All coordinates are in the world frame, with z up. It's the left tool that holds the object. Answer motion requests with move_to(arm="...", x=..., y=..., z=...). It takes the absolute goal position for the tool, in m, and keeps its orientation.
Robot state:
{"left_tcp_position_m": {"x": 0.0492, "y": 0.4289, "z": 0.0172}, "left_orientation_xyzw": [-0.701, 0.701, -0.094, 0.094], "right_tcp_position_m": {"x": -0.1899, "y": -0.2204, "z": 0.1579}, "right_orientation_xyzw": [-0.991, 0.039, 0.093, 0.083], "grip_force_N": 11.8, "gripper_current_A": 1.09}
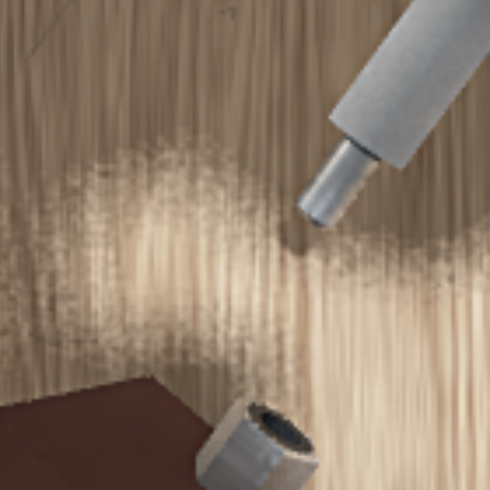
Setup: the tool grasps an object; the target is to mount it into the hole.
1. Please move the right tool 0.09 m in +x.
move_to(arm="right", x=-0.0999, y=-0.2204, z=0.1579)
